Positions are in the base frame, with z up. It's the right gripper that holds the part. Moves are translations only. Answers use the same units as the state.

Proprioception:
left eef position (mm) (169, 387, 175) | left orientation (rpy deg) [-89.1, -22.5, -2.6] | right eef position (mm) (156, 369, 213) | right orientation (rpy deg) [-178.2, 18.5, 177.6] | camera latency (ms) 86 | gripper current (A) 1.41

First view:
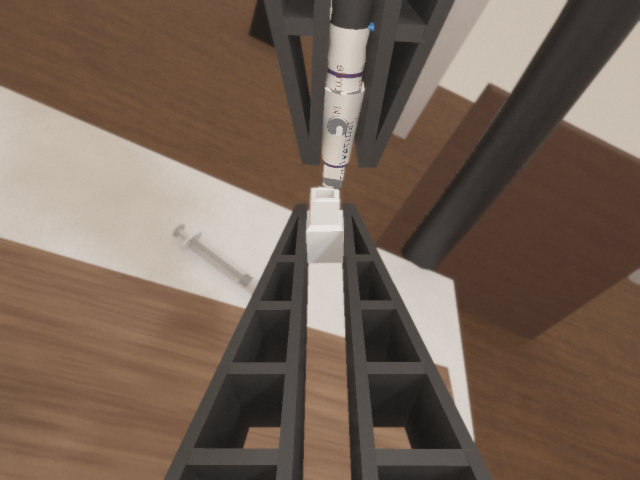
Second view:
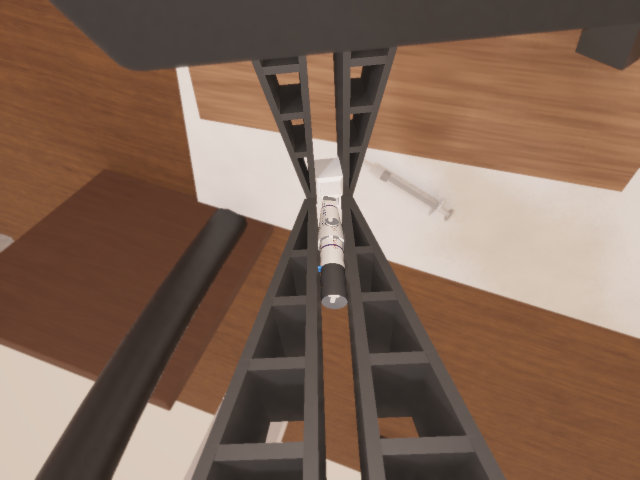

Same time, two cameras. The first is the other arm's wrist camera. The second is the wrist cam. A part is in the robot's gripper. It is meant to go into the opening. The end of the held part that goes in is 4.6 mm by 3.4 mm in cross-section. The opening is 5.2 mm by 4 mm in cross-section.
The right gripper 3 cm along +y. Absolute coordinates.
(156, 399, 213)
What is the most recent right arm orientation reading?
[-178.2, 18.5, 177.6]
